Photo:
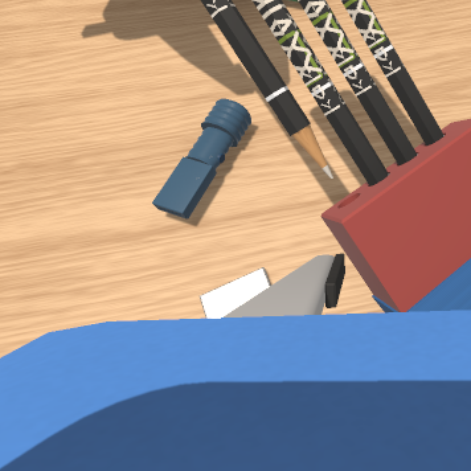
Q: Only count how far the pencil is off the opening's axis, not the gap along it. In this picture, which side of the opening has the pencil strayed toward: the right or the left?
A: It has strayed toward the left.
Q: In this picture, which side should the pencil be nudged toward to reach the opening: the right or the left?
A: It should be nudged toward the right.
